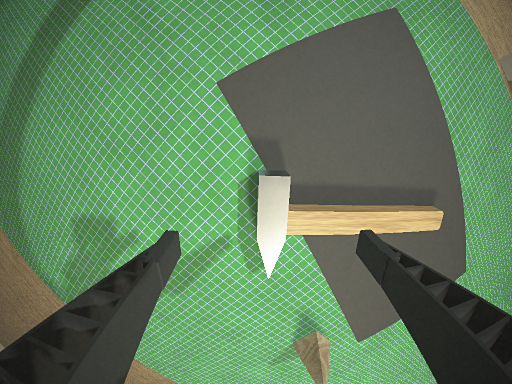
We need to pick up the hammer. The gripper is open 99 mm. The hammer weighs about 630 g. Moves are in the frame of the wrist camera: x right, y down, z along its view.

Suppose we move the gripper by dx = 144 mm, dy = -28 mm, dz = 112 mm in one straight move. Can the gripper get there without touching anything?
Yes
